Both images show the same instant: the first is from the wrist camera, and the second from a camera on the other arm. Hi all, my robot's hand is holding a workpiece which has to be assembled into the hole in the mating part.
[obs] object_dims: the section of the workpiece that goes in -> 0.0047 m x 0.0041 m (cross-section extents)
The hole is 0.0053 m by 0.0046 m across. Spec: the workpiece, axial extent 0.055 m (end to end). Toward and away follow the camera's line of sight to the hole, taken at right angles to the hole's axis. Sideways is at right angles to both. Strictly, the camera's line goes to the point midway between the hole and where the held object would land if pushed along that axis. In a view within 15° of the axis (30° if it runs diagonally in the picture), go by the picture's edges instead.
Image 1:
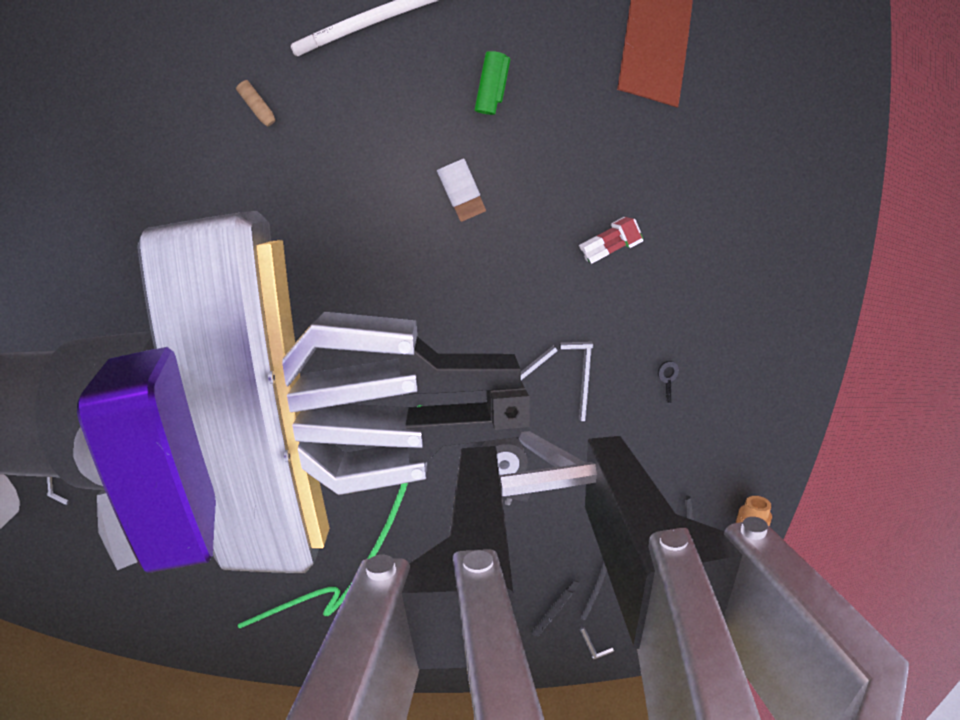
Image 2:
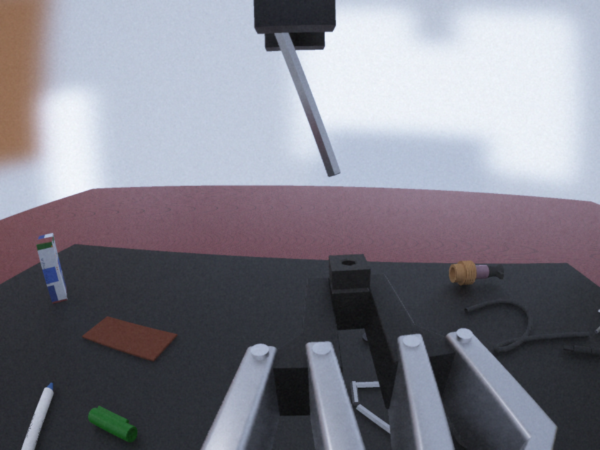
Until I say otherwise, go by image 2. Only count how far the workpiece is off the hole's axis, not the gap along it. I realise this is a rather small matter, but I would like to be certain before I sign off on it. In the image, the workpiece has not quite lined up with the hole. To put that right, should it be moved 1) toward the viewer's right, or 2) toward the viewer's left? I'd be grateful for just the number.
1
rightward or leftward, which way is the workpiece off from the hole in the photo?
leftward
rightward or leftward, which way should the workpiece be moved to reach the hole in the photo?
rightward
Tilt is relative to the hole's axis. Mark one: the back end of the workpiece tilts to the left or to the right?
left
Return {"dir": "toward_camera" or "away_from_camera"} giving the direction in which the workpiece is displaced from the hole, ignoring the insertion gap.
{"dir": "toward_camera"}
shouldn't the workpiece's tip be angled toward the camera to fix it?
no
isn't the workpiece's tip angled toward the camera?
yes
